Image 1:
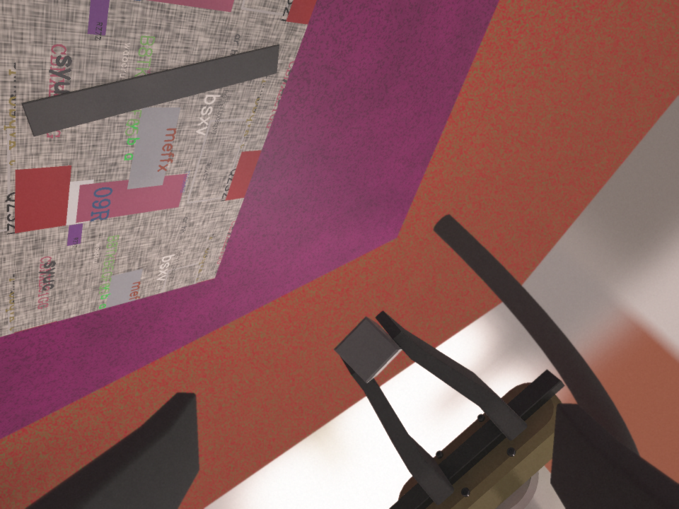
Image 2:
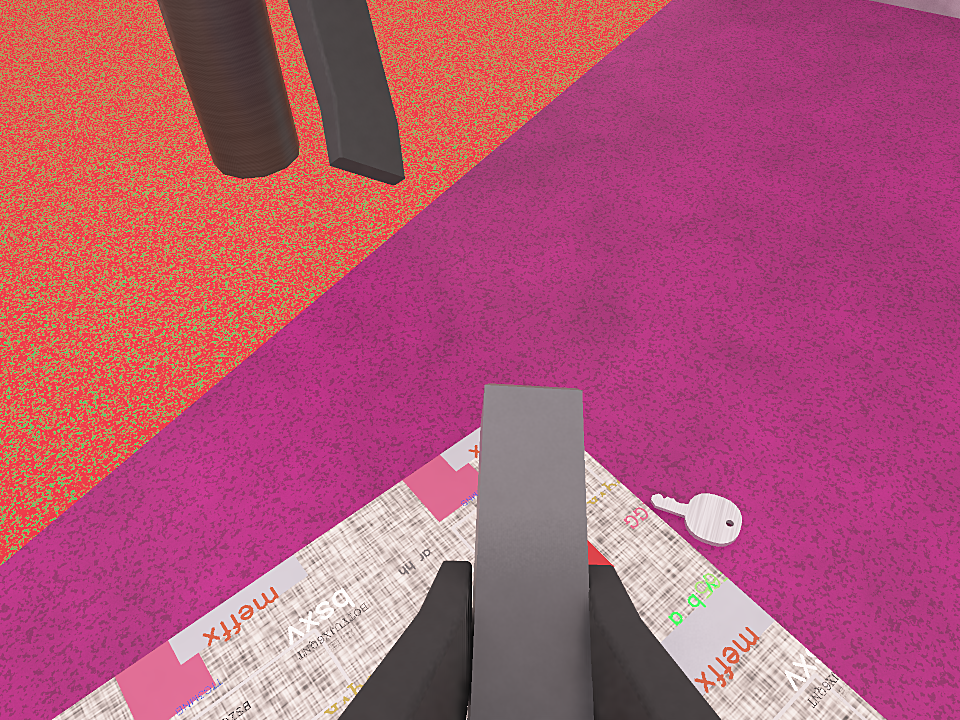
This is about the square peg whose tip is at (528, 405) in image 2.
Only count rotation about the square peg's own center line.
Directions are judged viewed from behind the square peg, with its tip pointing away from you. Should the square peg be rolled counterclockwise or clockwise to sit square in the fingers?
Counterclockwise

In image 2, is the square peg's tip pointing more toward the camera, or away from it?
Away

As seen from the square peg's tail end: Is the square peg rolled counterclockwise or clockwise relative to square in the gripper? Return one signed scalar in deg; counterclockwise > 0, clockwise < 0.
-4

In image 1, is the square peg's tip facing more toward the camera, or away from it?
Toward

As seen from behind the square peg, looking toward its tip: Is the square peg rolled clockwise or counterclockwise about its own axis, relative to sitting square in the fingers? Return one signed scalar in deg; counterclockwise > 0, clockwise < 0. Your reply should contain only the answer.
-4
